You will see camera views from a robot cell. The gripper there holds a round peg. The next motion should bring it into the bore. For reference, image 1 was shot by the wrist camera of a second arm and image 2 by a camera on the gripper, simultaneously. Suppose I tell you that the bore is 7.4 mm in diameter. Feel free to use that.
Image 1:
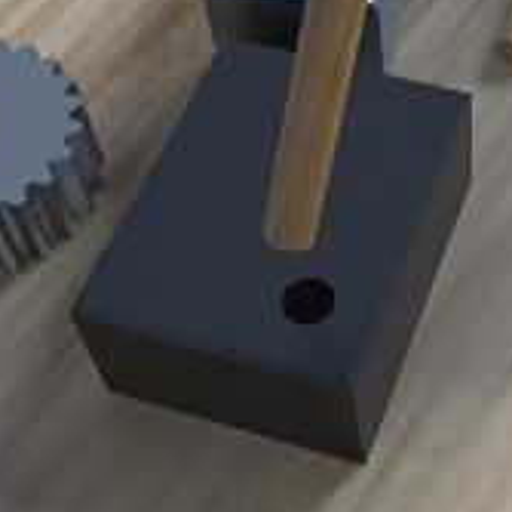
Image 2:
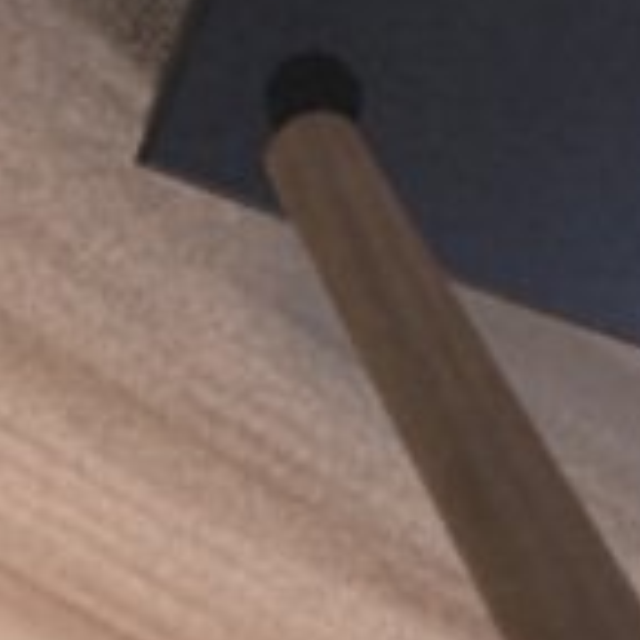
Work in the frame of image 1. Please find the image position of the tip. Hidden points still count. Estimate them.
(288, 234)

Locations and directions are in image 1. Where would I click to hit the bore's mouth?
(308, 301)

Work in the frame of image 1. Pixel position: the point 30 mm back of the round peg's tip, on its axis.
(332, 21)

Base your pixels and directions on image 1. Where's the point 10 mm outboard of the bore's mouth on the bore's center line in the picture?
(299, 259)

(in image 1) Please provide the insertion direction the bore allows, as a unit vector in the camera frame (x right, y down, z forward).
[0.03, 0.57, 0.82]

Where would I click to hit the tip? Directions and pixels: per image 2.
(313, 154)

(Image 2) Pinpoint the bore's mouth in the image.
(313, 99)

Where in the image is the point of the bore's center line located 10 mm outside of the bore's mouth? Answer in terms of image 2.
(318, 137)

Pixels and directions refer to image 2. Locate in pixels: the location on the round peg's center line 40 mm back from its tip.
(570, 619)

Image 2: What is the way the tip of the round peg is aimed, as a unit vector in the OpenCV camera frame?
[-0.30, -0.45, 0.84]

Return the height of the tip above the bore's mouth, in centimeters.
1.62 cm

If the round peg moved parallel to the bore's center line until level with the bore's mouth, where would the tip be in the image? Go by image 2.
(306, 90)

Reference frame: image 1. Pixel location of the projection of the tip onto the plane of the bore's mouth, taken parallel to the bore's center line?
(303, 304)

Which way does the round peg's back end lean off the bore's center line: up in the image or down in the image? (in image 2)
Down

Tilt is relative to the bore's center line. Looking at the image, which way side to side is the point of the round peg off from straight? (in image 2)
Left
